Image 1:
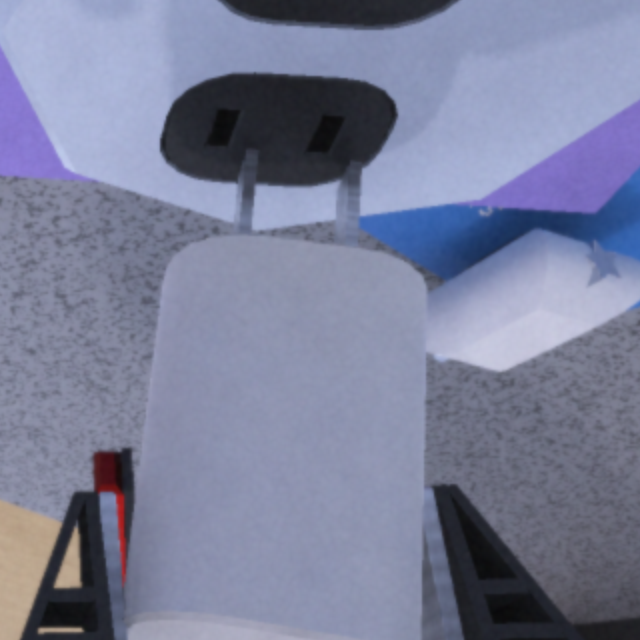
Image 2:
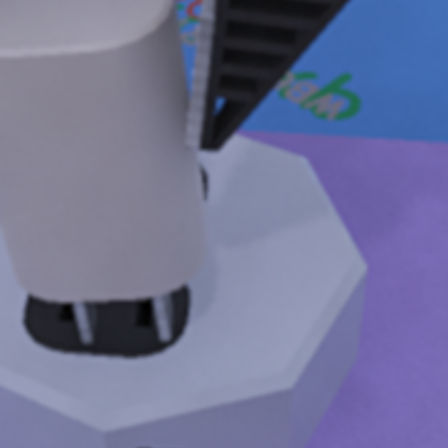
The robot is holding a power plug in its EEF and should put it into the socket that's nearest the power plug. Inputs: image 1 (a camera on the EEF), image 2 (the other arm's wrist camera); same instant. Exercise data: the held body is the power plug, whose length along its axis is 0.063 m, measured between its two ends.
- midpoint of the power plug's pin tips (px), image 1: [298, 167]
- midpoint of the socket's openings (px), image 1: [274, 133]
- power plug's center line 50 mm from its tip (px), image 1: [270, 538]
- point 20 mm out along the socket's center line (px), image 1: [281, 273]
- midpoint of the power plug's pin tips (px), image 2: [128, 328]
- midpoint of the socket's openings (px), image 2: [107, 306]
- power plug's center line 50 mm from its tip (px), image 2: [76, 79]
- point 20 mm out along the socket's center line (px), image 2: [101, 217]
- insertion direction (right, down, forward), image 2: [0.01, 0.76, 0.65]
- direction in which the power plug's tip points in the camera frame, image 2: [0.12, 0.76, 0.64]
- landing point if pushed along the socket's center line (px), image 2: [129, 332]
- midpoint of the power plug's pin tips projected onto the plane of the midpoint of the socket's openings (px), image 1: [298, 162]
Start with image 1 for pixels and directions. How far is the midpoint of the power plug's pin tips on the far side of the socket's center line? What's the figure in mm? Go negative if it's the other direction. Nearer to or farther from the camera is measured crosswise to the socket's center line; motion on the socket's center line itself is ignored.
6.6
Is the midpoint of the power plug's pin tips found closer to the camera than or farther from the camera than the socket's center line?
farther
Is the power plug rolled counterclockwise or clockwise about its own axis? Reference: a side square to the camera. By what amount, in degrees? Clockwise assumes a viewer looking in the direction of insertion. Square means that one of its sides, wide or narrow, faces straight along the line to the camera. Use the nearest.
clockwise, 10 degrees
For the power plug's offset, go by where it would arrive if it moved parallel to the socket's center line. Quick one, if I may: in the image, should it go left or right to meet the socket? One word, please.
left
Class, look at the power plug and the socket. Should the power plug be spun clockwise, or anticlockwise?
clockwise
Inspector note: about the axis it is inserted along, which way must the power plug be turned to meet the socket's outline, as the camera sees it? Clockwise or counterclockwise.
clockwise
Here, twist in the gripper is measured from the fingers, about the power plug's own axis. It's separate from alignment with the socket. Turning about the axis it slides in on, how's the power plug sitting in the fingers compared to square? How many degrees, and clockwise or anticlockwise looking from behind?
3 degrees anticlockwise
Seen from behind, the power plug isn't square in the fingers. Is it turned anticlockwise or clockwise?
anticlockwise
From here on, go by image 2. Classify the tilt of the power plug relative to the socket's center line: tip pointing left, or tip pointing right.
right
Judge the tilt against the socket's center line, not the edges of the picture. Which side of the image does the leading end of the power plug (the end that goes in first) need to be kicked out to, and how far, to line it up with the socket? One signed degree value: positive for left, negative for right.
6°
